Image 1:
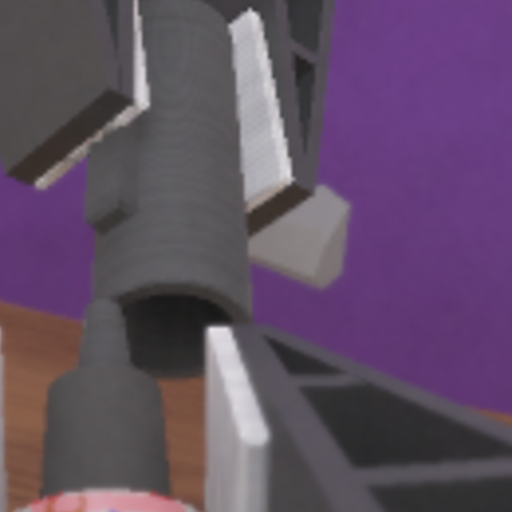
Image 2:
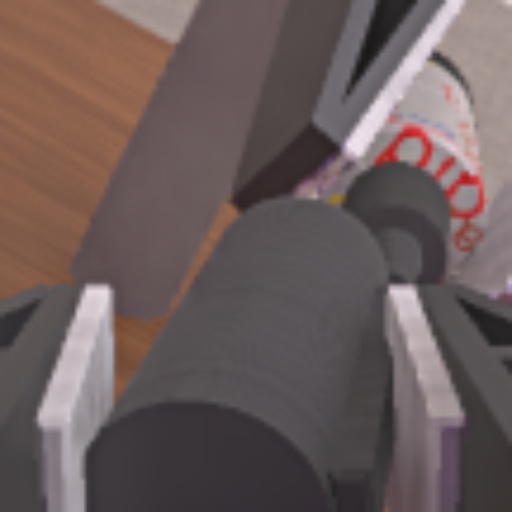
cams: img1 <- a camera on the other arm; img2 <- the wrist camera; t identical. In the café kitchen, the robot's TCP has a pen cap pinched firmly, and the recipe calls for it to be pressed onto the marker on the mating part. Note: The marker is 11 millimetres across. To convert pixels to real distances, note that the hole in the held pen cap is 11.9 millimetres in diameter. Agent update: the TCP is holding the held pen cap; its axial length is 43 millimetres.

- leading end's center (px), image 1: (172, 334)
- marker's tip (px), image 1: (103, 310)
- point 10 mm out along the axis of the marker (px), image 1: (102, 228)
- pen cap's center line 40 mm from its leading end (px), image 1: (169, 64)
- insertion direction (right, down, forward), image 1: [0.03, 0.65, -0.76]
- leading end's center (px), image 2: (298, 282)
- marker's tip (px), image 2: (390, 291)
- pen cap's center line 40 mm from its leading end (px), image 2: (209, 496)
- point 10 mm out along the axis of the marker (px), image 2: (387, 333)
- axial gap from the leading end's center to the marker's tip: 0.5 mm
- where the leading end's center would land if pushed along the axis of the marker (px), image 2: (299, 280)
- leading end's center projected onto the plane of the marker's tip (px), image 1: (172, 338)

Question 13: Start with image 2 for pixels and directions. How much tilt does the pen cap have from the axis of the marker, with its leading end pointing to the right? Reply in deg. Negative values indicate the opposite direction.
3

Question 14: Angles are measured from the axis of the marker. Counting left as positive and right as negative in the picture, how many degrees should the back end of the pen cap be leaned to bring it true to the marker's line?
-3°

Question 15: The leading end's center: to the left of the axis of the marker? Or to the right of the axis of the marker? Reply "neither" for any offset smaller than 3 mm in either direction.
left

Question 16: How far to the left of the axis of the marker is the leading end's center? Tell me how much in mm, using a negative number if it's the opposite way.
7.7
